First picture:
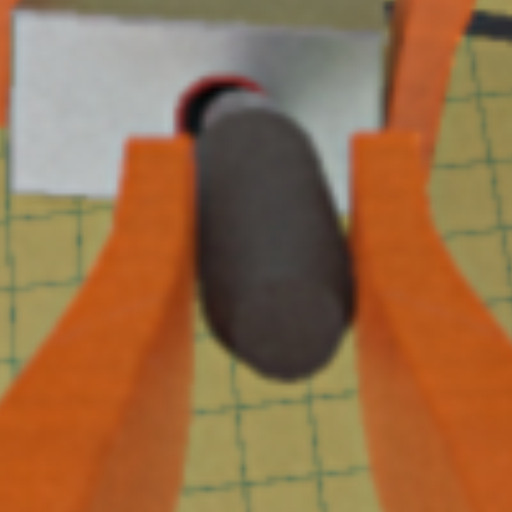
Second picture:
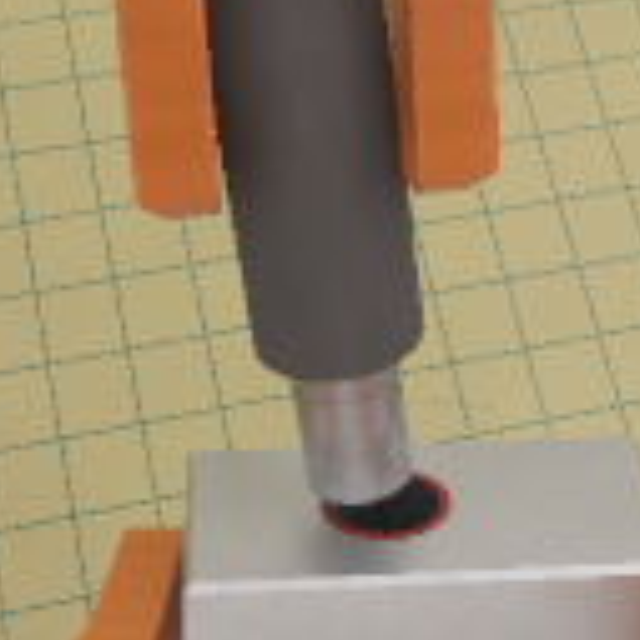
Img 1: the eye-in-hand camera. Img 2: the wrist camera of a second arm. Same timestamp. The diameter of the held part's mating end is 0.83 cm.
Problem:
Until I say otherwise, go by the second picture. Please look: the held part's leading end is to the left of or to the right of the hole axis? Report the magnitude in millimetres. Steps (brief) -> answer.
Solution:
Tip at (361, 483), hole at (385, 502)
Gap along the axis ≈ 2.2 mm
Pushed straight in, it lands at (361, 507)
Its miss has a component of 23.9 px to the left
Scale that way ≈ 12.72 px/mm
Offset = 23.9 / 12.72 = 1.9 mm
Answer: Left, 1.9 mm
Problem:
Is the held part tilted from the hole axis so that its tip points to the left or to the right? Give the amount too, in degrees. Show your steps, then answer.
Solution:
Tip at (361, 483)
30 mm back along its center line: (310, 144)
If it were straight, that would be at (363, 127)
The difference has a component of 51.7 px to the left
At about 14.05 px/mm, that's 51.7 / 14.05 = 3.7 mm
Its rear end leans asin(3.7 / 30) = 7° that way, so its tip points to the right
Answer: Right, 7 deg
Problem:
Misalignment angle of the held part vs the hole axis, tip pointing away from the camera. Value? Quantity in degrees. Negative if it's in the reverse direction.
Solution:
5
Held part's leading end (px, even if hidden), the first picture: (242, 127)
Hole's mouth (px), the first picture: (224, 122)
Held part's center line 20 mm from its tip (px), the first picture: (258, 197)
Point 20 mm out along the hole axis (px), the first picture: (209, 205)
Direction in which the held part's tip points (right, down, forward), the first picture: [-0.08, -0.14, 0.99]
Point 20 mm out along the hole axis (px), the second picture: (387, 275)
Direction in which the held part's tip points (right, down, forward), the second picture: [0.10, 0.88, 0.46]
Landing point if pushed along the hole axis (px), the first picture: (243, 119)
